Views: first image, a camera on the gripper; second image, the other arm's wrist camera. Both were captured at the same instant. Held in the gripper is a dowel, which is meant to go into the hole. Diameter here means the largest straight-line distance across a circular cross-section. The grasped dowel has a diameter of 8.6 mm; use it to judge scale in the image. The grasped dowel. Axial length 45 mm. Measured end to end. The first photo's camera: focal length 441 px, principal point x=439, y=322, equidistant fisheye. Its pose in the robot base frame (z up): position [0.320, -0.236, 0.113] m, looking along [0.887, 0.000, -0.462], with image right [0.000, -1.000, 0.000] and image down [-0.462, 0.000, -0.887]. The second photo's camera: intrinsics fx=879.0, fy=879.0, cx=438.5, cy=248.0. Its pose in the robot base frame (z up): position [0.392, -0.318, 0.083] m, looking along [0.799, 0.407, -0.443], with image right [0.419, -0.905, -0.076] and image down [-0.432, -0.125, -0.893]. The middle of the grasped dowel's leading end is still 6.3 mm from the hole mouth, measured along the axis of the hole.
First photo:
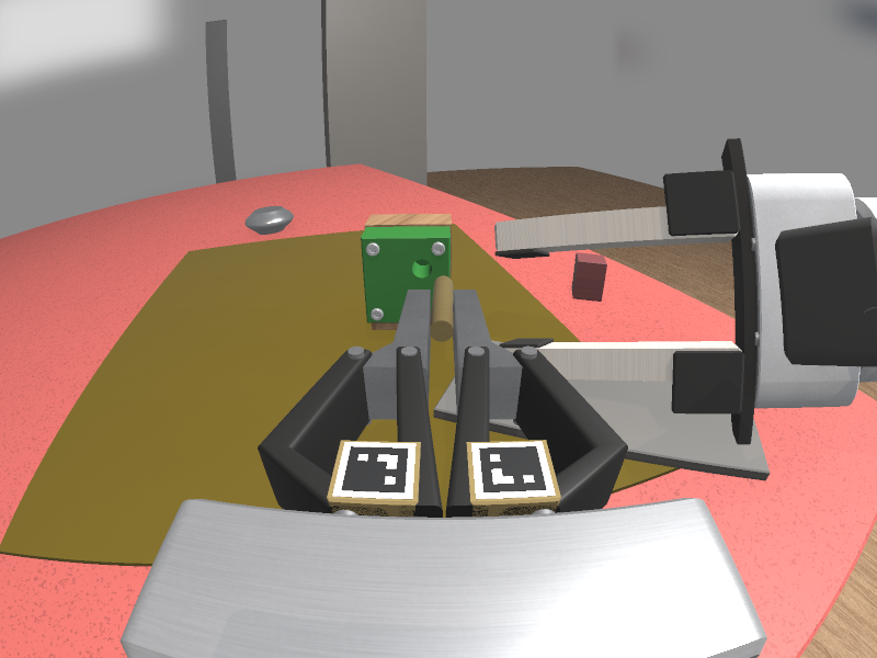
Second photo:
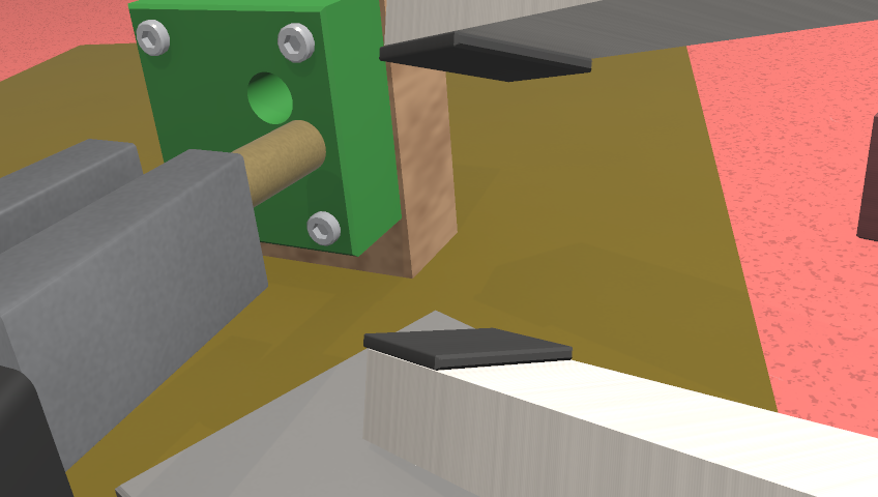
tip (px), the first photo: x=443, y=284
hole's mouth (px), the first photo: x=421, y=268
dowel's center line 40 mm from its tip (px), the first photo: x=441, y=324
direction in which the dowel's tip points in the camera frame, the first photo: [0.02, -0.44, 0.90]
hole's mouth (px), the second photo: x=269, y=98
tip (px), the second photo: x=303, y=145
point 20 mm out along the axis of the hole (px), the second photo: x=193, y=137
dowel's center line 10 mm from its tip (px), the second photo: x=266, y=166
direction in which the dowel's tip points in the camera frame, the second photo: [0.44, -0.41, 0.80]
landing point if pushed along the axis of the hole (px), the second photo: x=323, y=132
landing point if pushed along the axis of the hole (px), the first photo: x=443, y=279
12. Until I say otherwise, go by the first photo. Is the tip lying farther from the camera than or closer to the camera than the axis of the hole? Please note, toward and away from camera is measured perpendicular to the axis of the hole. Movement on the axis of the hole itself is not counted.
farther
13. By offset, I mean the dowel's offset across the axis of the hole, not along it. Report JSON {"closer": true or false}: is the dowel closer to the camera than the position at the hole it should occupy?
{"closer": false}
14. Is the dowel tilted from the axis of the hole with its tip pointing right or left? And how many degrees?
right, 1°
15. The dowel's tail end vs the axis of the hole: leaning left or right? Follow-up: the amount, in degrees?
left, 1°
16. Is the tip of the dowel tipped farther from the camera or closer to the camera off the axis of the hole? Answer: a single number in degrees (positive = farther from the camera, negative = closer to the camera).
1
